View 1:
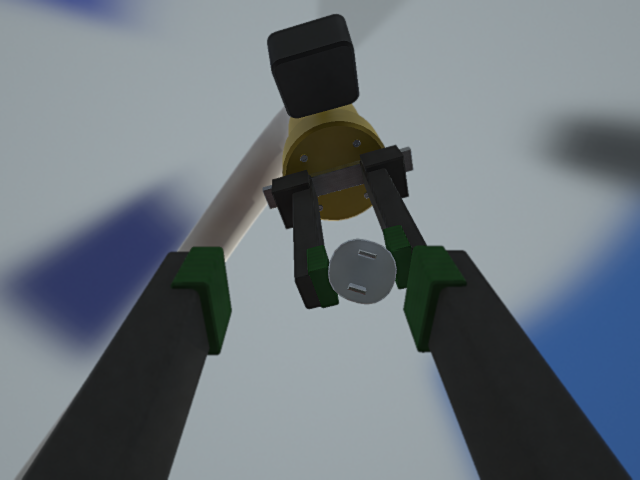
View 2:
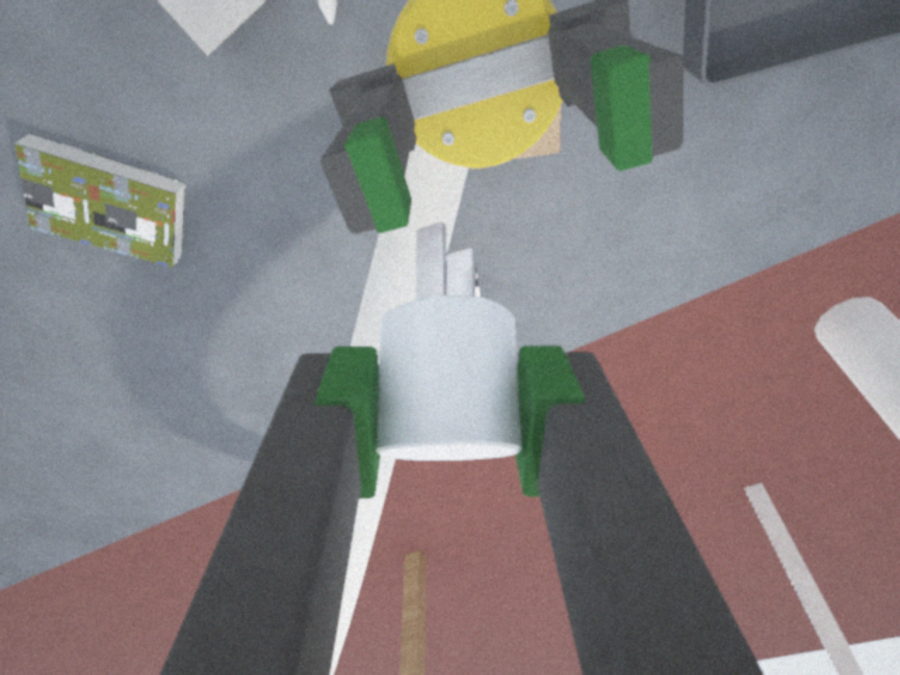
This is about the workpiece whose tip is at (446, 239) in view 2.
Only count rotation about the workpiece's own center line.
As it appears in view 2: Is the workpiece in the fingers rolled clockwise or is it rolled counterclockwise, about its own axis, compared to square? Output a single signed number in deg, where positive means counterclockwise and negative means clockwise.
+31

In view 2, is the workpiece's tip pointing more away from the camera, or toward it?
Away

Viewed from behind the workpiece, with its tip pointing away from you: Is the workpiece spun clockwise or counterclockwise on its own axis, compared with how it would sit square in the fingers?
Counterclockwise

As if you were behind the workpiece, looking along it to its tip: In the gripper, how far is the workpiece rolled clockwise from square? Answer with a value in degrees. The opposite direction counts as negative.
-31
